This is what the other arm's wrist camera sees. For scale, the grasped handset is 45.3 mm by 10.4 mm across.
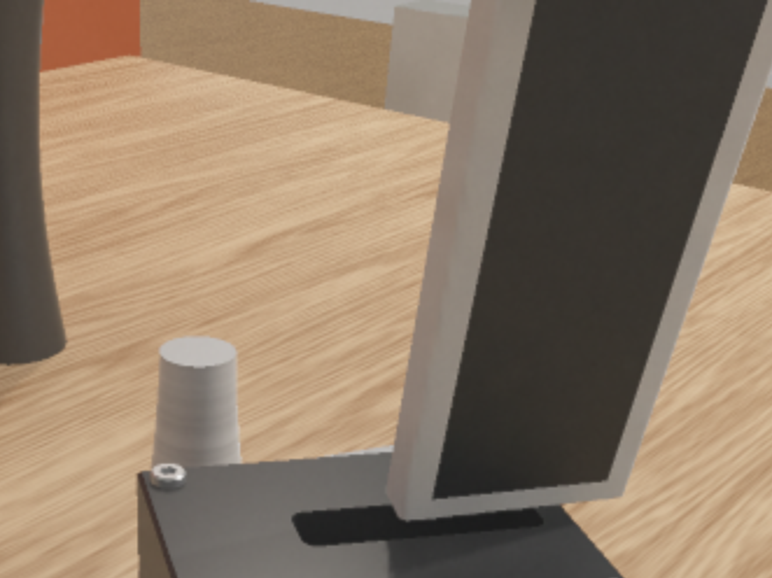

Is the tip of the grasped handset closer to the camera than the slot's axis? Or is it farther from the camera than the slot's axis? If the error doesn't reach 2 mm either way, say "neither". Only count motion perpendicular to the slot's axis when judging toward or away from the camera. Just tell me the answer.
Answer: farther
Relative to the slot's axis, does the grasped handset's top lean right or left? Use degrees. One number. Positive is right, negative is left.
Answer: 3
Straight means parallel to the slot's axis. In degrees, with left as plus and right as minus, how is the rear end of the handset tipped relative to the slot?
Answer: -3°
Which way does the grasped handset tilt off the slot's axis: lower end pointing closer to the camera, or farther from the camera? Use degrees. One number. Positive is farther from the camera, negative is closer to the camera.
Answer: 7
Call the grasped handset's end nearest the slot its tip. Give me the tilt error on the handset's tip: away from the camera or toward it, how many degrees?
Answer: Away from the camera, 7°
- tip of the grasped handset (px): (504, 495)
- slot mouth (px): (417, 519)
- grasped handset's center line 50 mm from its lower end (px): (570, 242)
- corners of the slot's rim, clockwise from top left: (287, 513), (521, 493), (548, 525), (305, 547)
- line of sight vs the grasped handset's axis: 55 degrees
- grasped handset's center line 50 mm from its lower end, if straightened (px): (556, 226)
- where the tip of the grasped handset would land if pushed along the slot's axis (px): (501, 511)
